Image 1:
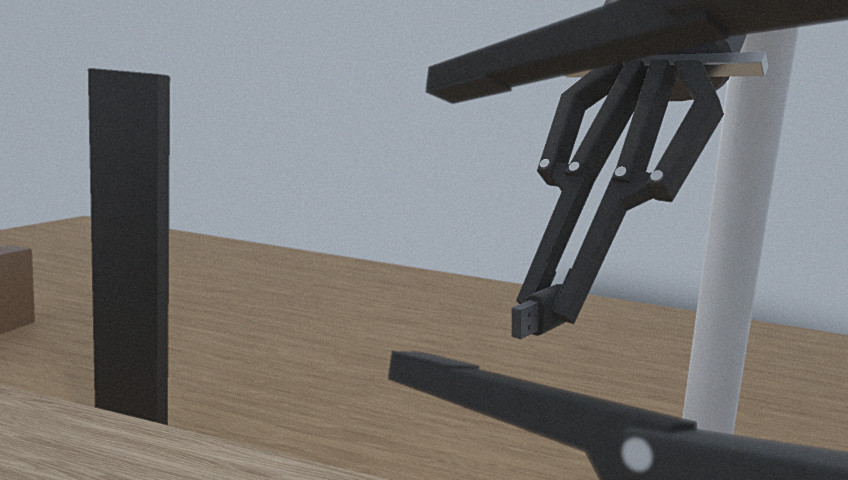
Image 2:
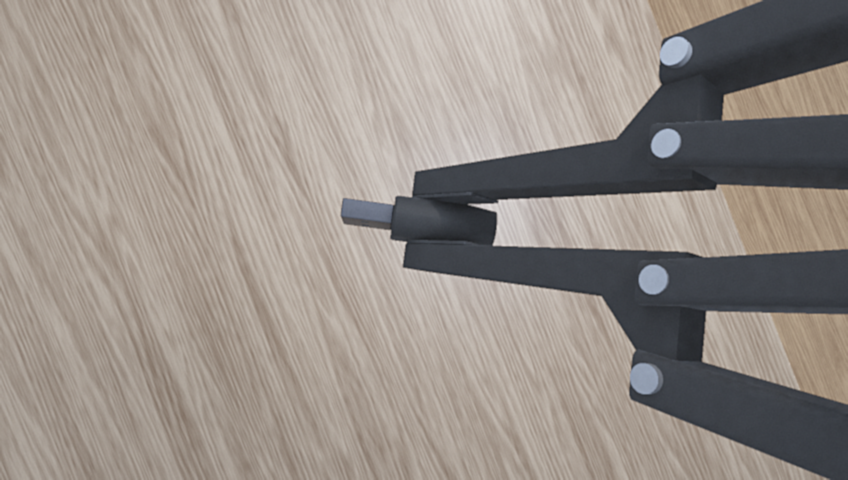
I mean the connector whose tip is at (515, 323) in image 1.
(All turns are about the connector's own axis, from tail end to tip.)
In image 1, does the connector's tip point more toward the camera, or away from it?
toward
